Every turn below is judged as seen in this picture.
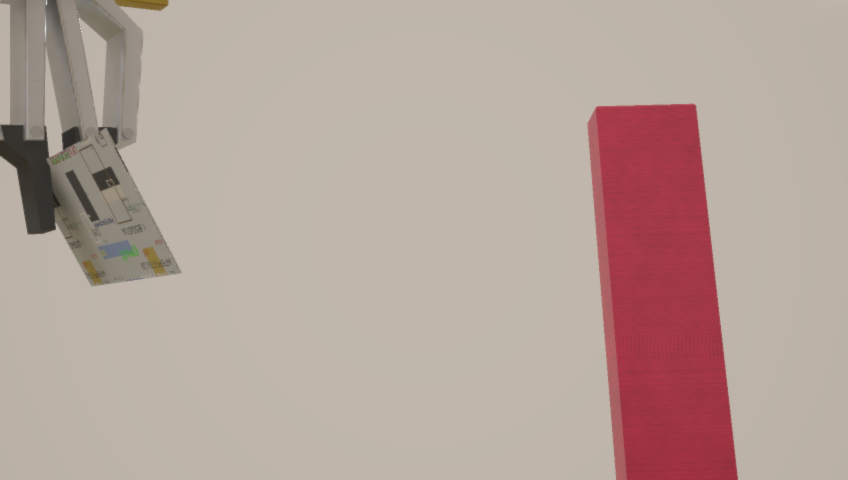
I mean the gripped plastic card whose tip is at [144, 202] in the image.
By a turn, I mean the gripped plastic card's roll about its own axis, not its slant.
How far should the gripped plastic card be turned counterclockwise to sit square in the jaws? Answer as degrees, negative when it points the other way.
-24

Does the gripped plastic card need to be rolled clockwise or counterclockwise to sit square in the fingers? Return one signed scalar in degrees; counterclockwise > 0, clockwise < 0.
-24

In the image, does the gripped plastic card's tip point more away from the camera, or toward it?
toward
